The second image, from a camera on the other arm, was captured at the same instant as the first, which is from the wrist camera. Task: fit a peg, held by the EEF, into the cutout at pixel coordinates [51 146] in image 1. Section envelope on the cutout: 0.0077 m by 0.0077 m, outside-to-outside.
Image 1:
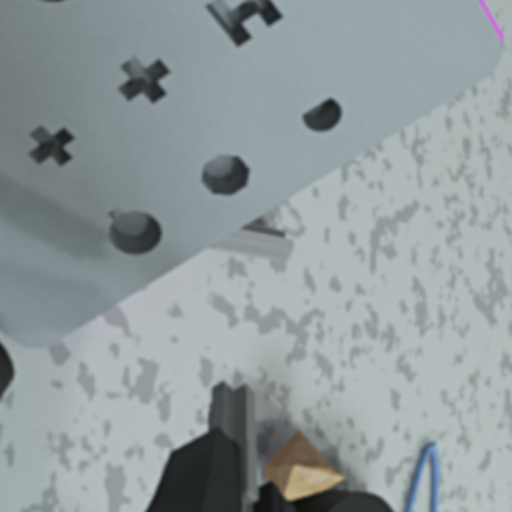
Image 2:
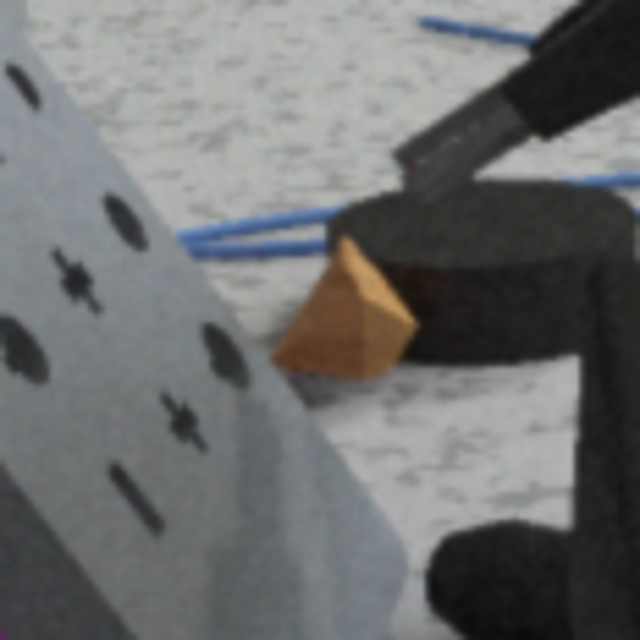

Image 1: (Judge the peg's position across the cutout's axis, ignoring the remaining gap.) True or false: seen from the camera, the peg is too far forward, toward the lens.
False

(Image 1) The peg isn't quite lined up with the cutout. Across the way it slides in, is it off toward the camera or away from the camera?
away

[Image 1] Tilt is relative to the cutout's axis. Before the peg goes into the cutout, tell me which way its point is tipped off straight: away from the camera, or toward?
Away

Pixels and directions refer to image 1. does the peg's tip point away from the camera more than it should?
yes

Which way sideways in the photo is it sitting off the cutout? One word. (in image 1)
right

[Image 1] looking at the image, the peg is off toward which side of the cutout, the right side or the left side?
the right side

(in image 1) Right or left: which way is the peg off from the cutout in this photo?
It's off to the right.

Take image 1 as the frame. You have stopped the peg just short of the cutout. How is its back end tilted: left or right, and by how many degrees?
Left, 5°

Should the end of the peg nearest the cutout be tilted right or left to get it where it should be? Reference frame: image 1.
left
